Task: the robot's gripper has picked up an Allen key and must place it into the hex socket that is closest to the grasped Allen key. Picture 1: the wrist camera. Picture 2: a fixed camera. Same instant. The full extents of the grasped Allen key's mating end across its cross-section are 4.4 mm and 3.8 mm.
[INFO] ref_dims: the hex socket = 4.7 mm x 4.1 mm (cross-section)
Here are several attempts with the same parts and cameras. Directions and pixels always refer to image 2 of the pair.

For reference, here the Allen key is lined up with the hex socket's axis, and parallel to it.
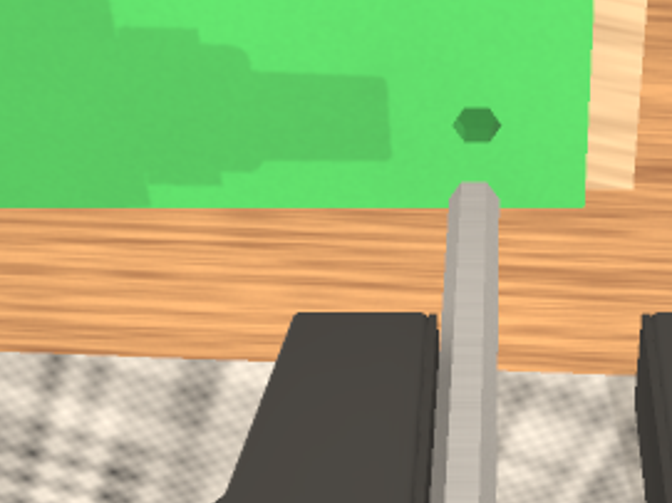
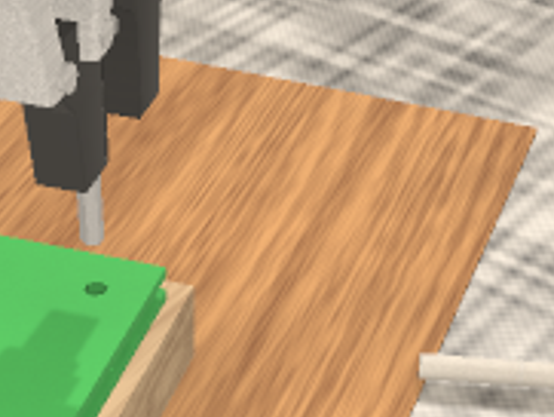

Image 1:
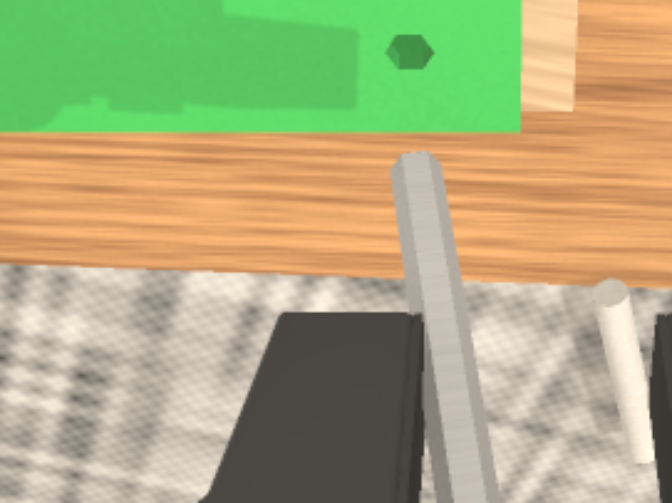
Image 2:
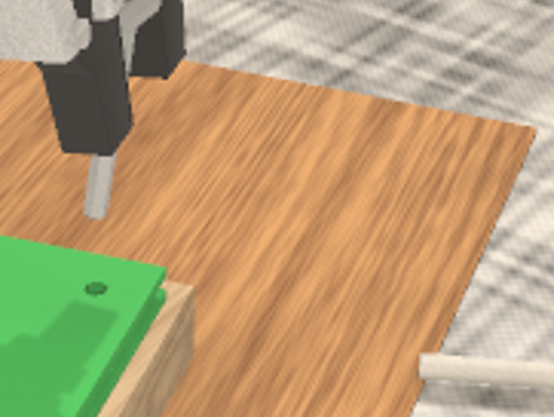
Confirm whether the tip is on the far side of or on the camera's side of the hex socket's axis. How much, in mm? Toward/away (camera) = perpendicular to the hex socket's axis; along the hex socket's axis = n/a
1.2 mm to the far side

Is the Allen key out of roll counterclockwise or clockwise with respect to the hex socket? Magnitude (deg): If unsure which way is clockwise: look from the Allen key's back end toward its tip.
0°

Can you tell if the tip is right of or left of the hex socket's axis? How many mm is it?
0.8 mm right

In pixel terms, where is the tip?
(94, 214)

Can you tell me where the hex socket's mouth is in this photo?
(95, 288)

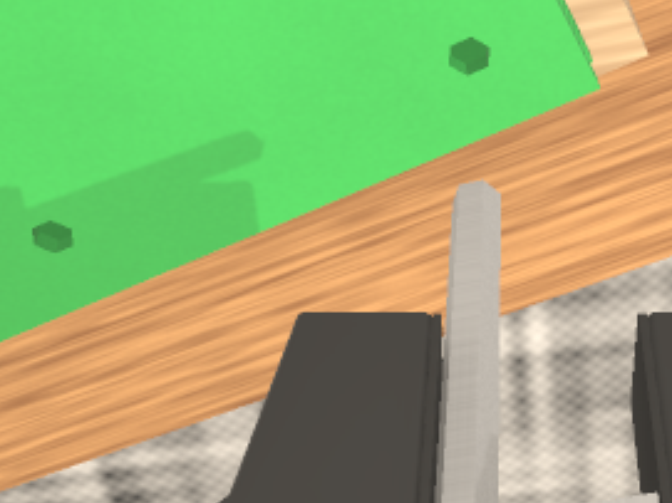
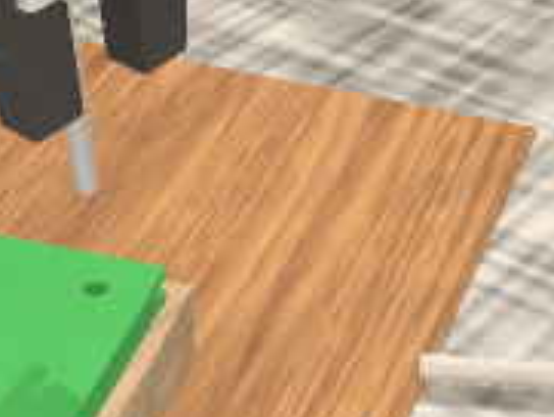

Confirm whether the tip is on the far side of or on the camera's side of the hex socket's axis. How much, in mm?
1.0 mm to the camera's side

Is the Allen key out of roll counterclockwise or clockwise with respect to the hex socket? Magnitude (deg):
10° clockwise

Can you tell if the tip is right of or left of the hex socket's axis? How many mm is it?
0.3 mm left

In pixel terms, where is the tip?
(87, 189)

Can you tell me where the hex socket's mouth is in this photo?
(95, 288)

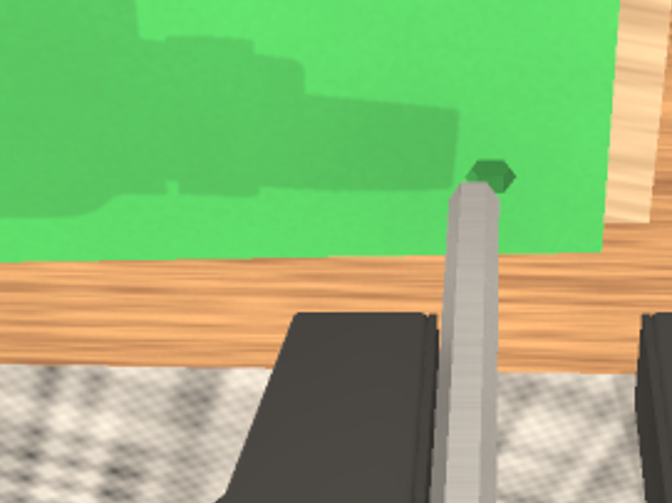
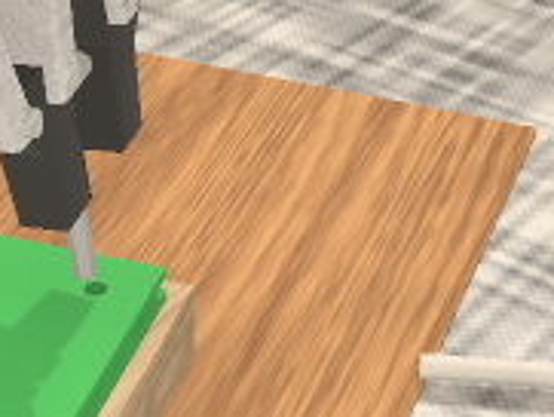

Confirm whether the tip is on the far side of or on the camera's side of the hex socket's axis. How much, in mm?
0.9 mm to the camera's side

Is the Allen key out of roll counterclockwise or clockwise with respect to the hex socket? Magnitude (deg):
0°

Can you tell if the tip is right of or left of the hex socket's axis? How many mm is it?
1.7 mm left

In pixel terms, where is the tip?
(85, 275)

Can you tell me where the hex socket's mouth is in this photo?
(95, 288)

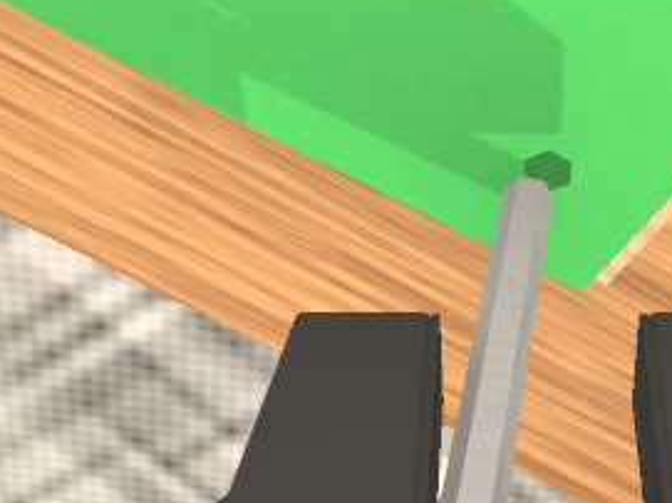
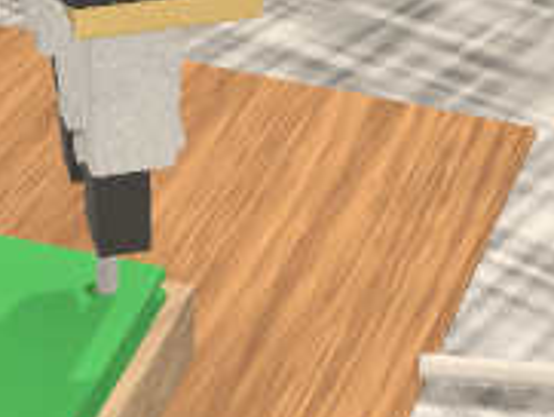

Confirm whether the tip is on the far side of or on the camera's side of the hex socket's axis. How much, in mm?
1.3 mm to the camera's side

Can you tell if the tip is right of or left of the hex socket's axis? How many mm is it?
2.0 mm right

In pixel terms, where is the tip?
(106, 288)

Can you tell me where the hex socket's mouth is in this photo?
(95, 288)

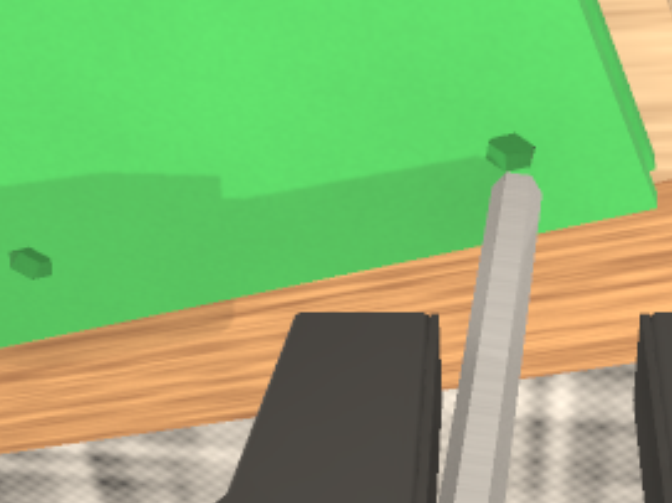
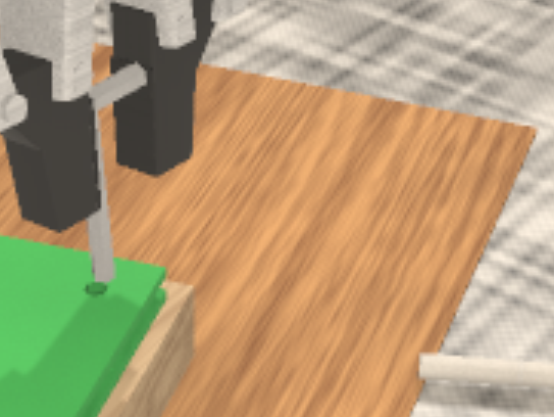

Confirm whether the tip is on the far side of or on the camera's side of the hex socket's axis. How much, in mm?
0.5 mm to the camera's side

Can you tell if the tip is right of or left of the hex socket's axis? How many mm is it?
1.7 mm right

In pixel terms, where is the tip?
(104, 277)

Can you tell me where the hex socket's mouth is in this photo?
(95, 288)
